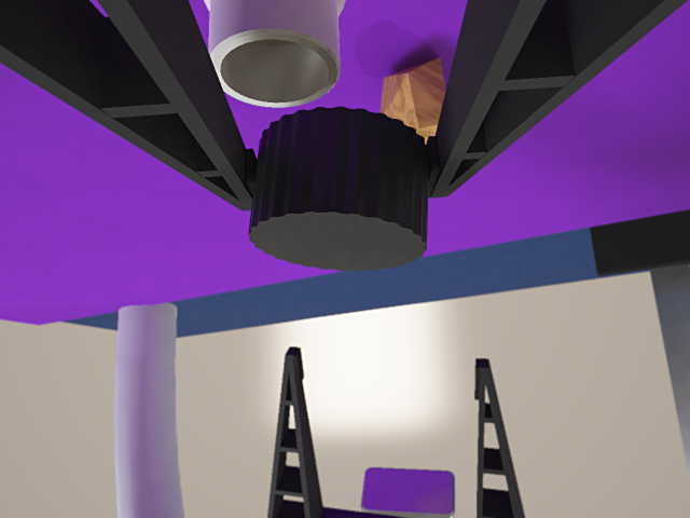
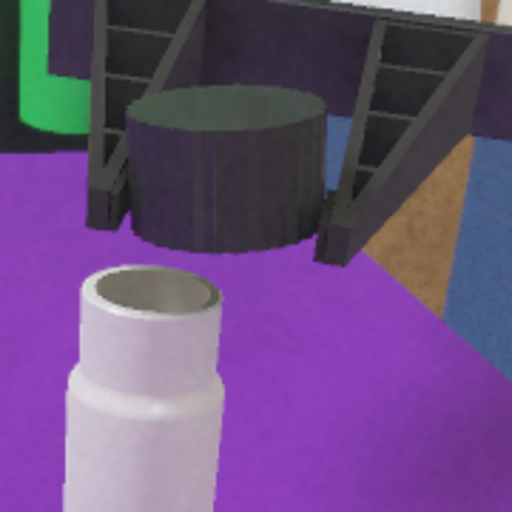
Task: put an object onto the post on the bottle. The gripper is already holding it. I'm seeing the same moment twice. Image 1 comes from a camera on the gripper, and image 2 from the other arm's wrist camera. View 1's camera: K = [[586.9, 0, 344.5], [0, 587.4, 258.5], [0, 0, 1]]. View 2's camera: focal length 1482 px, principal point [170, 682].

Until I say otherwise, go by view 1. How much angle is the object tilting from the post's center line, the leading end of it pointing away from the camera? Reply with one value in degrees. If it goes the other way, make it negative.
0.8
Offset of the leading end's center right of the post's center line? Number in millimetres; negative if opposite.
13.5
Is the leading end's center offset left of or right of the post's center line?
Right
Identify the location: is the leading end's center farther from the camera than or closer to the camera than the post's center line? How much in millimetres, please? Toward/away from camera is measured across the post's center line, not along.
4.1 mm farther
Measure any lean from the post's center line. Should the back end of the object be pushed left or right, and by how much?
Right, 6.0°
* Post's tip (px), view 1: [274, 73]
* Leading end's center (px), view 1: [344, 152]
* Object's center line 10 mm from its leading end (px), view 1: [340, 198]
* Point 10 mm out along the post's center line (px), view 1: [275, 118]
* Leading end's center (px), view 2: [227, 224]
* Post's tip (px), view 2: [152, 289]
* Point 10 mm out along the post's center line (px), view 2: [156, 236]
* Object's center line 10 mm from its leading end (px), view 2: [226, 165]
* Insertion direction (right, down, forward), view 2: [-0.07, 0.81, 0.58]
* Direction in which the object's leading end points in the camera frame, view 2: [0.03, 0.83, 0.55]
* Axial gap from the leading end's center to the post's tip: 15.5 mm
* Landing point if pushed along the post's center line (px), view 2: [219, 308]
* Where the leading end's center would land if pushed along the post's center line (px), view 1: [341, 85]
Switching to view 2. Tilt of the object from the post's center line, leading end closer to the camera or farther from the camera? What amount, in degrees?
1.9 degrees closer
